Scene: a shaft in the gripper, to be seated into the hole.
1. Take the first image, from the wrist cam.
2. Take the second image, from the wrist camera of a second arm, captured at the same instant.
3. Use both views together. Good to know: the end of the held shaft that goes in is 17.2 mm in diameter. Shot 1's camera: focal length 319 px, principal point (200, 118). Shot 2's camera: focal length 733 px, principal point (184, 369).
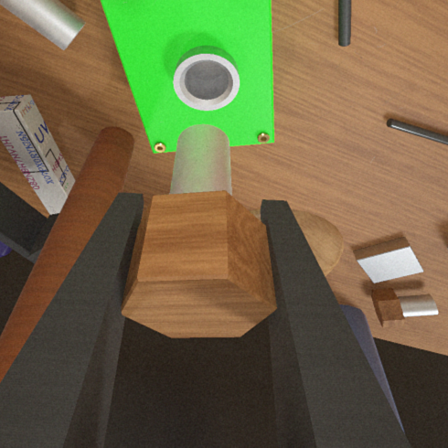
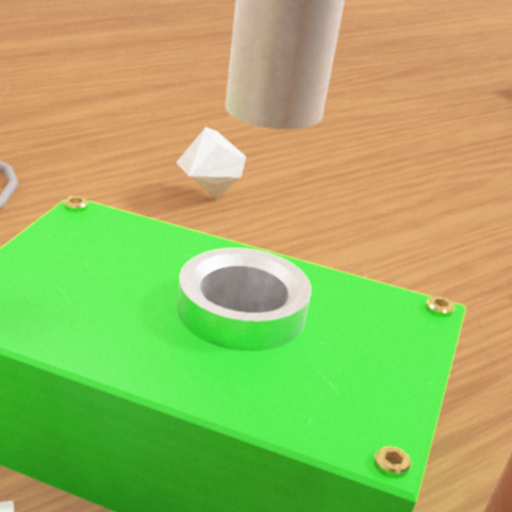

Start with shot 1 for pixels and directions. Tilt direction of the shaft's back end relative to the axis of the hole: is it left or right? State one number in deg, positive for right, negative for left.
0

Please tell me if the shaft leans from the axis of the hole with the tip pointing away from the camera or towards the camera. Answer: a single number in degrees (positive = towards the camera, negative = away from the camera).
0

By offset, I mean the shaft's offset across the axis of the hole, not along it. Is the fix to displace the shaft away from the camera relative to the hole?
No

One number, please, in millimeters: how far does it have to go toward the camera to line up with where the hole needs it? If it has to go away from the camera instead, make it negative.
+0.7 mm
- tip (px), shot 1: (203, 144)
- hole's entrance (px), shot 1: (206, 83)
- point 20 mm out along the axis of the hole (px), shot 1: (204, 112)
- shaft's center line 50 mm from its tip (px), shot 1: (195, 309)
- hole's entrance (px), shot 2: (245, 281)
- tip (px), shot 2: (273, 110)
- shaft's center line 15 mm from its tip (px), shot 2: (287, 19)
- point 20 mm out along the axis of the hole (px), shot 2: (258, 193)
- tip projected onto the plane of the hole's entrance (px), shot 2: (248, 283)
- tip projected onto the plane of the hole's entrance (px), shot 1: (206, 85)
